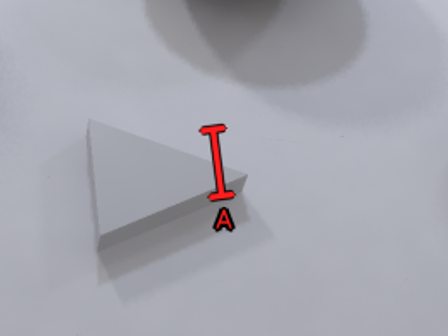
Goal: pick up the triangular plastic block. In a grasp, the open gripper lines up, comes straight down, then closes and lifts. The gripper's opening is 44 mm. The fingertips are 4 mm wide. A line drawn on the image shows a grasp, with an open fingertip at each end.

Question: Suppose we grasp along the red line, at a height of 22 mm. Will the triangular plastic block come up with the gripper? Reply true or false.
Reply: false
